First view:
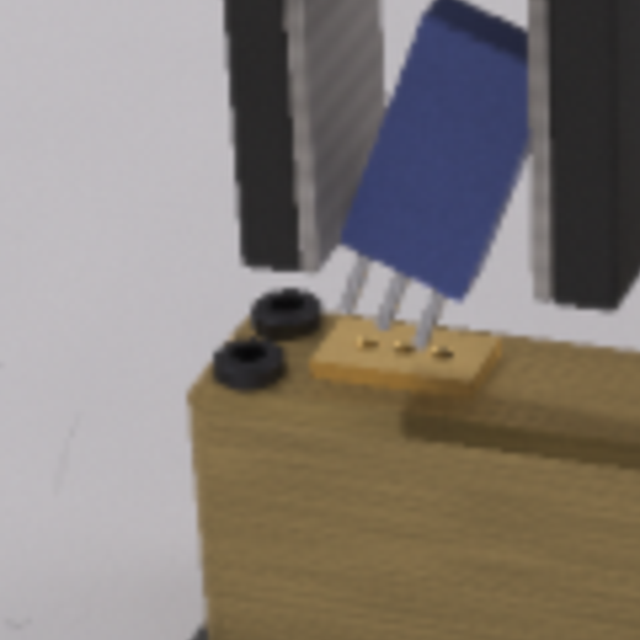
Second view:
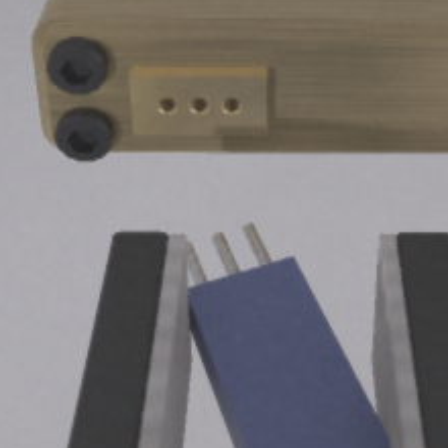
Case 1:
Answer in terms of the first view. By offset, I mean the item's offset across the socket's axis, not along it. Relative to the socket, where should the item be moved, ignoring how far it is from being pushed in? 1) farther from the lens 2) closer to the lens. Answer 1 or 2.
1
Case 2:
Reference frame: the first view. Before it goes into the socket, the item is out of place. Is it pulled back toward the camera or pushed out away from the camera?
Pulled back
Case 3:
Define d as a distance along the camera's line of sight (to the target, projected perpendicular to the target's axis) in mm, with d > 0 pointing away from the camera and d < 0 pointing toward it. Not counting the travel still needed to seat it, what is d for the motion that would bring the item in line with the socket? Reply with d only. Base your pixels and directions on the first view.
10.9
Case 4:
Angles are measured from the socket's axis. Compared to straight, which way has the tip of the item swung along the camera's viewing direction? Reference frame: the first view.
Away from the camera
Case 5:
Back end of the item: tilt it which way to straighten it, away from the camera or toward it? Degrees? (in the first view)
Away from the camera, 10°
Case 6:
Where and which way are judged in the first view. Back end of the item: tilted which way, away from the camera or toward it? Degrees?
Toward the camera, 10°
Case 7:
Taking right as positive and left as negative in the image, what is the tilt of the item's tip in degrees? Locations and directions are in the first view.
-19°
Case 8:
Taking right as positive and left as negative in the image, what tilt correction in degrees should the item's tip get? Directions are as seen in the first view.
19°
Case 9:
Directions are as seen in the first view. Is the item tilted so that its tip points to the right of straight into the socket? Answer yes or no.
no
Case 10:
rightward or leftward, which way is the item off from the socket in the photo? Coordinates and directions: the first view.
leftward
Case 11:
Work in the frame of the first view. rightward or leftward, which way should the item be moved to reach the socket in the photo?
rightward
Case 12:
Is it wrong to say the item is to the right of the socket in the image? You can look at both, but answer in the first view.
Yes
